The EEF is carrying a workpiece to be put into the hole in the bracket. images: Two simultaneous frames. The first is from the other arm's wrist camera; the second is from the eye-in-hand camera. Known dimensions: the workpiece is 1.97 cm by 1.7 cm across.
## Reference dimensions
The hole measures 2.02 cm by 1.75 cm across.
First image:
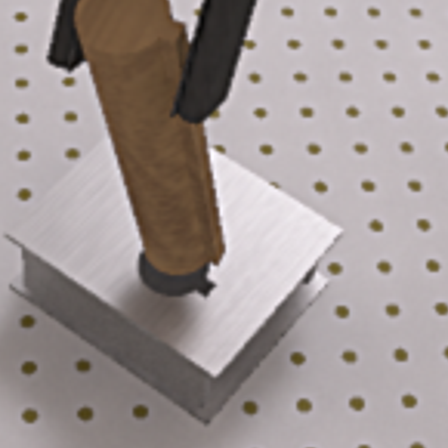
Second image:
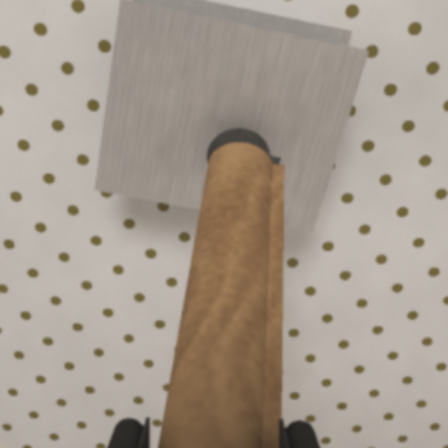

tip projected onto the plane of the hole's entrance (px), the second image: (240, 154)
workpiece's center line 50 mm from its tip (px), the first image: (153, 136)
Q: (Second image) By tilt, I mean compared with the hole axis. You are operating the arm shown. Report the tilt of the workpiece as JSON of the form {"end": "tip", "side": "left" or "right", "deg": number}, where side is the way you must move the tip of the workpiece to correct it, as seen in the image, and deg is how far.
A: {"end": "tip", "side": "left", "deg": 5}
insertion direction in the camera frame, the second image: [0.02, -0.39, 0.92]
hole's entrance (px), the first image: (173, 266)
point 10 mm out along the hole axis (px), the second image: (238, 173)
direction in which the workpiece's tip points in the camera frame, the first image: [0.17, 0.36, 0.92]
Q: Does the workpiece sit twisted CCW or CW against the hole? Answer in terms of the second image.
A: It sits twisted 11° CCW.
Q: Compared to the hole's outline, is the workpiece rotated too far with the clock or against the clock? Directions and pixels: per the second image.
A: against
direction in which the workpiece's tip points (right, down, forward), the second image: [0.10, -0.59, 0.80]
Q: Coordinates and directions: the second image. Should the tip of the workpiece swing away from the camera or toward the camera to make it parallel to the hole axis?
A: away
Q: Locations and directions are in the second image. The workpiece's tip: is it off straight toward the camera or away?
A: Toward, by 13°.
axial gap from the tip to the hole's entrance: 9.1 mm
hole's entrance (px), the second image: (238, 157)
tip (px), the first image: (179, 241)
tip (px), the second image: (240, 168)
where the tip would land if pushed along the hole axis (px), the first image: (176, 263)
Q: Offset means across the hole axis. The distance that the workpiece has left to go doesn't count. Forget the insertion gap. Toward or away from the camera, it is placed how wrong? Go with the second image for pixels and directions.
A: Too much toward the camera
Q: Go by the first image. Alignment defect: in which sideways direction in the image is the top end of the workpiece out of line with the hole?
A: Left
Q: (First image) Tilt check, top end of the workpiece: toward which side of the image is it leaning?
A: Left
